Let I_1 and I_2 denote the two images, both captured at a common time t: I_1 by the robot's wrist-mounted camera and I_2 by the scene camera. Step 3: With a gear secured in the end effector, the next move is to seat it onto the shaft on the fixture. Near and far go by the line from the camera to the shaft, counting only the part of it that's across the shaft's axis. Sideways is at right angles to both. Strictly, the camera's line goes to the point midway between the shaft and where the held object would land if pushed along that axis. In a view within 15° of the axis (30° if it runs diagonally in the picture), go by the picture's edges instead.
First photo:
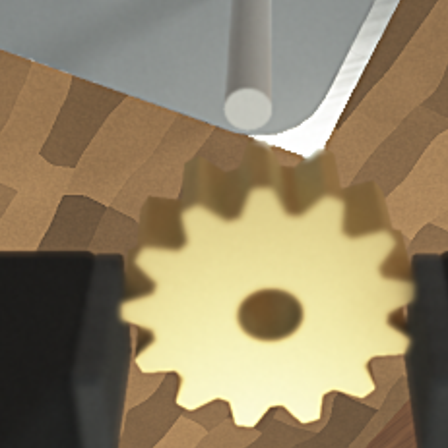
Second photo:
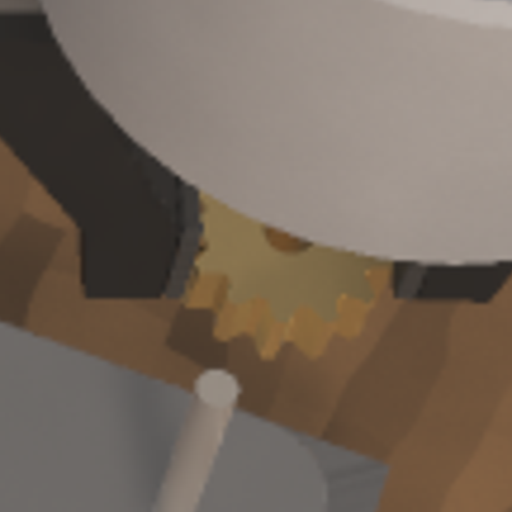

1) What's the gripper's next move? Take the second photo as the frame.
Tilt the gear's rear end 4° towards the camera, pivoting on its leading end. Move the gear 1.5 mm left and 1.8 mm towards the camera. Then slide it straight on.
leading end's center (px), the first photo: (266, 261)
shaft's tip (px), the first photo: (248, 109)
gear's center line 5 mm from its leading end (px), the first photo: (268, 292)
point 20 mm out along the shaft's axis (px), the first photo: (245, 209)
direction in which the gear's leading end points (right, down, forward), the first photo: [-0.04, -0.53, 0.85]
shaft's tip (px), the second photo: (217, 388)
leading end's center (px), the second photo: (273, 270)
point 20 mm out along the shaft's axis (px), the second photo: (243, 316)
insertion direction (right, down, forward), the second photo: [0.02, 0.54, 0.84]
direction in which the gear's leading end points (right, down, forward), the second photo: [-0.02, 0.58, 0.81]
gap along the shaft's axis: 30.0 mm
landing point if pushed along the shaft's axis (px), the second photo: (233, 380)
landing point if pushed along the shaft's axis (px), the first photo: (266, 101)
